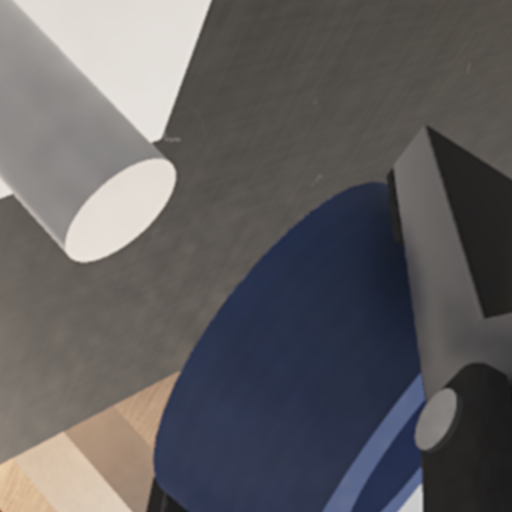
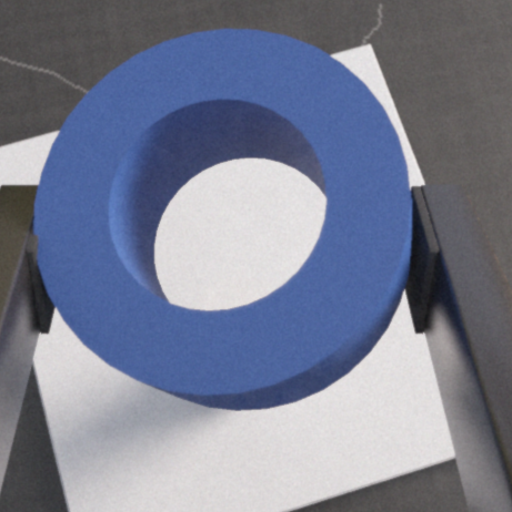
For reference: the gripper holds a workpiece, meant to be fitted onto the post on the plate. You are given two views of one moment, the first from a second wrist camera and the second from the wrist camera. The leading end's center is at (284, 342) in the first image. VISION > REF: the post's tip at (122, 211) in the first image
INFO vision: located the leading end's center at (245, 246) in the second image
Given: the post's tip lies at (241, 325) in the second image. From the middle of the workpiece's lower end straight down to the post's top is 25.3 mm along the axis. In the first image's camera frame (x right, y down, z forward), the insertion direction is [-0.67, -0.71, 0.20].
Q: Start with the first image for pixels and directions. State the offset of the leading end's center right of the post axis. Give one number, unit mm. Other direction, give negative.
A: +4
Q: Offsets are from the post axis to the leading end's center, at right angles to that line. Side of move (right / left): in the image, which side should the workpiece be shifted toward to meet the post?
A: Left
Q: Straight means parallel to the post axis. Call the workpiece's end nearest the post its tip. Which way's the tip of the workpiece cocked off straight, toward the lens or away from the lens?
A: Away
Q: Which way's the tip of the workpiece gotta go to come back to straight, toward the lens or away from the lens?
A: Toward
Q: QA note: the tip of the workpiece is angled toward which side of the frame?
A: Left
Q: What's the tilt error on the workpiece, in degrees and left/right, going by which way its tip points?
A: 9.3° left
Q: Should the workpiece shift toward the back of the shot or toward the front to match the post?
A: Toward the front
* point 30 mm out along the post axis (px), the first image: (281, 382)
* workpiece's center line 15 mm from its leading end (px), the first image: (377, 412)
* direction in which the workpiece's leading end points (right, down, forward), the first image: [-0.77, -0.57, 0.30]
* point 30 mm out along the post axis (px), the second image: (244, 286)
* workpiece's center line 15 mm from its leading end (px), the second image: (224, 215)
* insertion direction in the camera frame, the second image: [0.00, 0.29, 0.96]
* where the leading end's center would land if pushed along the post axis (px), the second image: (243, 285)
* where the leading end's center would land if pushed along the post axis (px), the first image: (156, 207)
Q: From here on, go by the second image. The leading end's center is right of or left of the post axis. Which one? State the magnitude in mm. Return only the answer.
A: 0 mm
